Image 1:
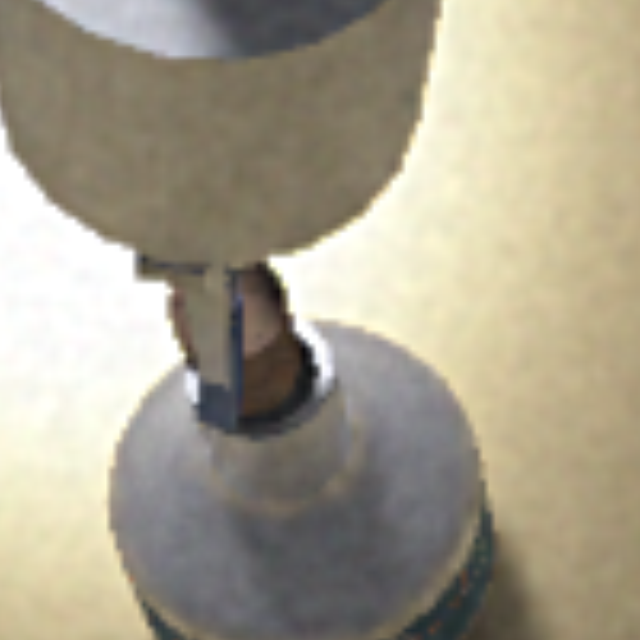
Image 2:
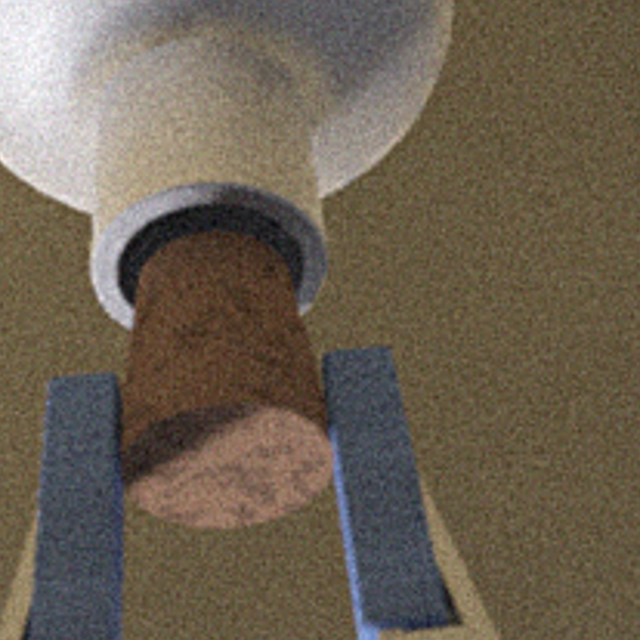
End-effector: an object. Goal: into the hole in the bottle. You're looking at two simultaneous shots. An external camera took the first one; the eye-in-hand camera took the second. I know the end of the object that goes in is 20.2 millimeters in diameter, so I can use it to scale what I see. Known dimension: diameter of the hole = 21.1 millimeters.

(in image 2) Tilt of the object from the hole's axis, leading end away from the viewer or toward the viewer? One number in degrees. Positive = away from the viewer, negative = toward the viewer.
0

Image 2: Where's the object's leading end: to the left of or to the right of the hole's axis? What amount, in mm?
0.3 mm right
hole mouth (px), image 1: (259,372)
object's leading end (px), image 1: (249,372)
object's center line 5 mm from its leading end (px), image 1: (245,359)
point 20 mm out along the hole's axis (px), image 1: (243,319)
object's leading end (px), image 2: (214,285)
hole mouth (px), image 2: (210,272)
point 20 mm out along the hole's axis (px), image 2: (220,415)
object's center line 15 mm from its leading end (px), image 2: (221,389)
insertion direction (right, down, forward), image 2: [-0.09, -0.76, 0.65]
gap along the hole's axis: 0.1 mm
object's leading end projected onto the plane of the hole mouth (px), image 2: (214,284)
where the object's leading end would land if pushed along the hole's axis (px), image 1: (249,373)
